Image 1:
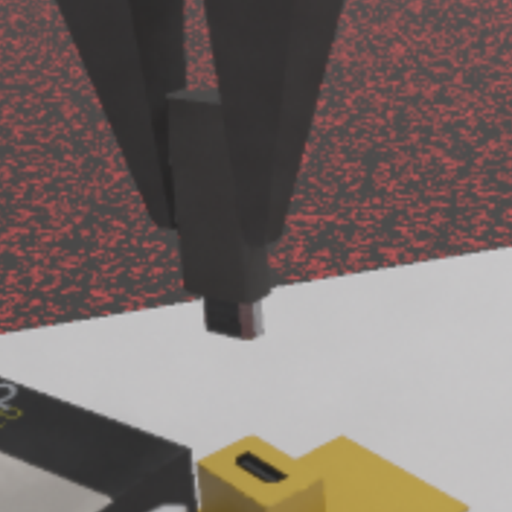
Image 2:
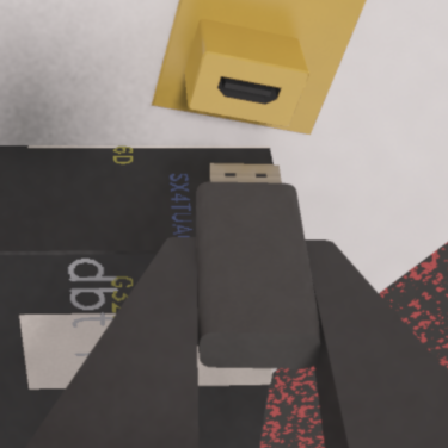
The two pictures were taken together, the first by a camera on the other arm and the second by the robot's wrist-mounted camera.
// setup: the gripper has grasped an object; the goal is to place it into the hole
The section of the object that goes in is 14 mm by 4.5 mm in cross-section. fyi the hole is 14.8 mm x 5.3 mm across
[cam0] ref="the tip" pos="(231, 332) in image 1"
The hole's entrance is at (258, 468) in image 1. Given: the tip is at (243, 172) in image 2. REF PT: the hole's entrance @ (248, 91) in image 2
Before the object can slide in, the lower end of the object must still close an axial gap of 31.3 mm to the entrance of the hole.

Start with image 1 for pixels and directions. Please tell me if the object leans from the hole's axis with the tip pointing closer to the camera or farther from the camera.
closer

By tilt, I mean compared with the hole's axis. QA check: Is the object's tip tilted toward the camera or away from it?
The tip is tilted 5° toward the camera.

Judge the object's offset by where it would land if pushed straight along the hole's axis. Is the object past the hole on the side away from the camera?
Yes

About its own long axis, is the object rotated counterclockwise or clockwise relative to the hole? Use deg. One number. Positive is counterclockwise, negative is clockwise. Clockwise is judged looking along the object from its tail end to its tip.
13

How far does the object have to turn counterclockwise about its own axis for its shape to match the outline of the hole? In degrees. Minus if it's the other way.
-13
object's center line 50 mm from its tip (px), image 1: (209, 98)
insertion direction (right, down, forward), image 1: [0.03, 0.93, 0.37]
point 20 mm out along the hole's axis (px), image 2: (258, 141)
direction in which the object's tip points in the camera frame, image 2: [0.00, -0.59, 0.81]
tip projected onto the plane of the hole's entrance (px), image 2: (230, 90)
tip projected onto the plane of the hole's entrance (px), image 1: (244, 462)

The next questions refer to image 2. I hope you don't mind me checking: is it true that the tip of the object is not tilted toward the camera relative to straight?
Yes
